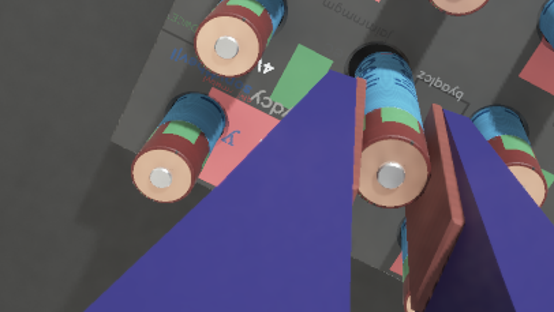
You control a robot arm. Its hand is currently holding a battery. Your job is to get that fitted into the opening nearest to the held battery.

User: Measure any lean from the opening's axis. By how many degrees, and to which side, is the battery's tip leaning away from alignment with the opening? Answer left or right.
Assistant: 2 degrees, left
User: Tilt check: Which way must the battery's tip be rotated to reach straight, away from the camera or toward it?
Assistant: The tip must be rotated 2° toward the camera.
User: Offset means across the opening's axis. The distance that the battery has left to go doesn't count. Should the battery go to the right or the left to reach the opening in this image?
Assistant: The left
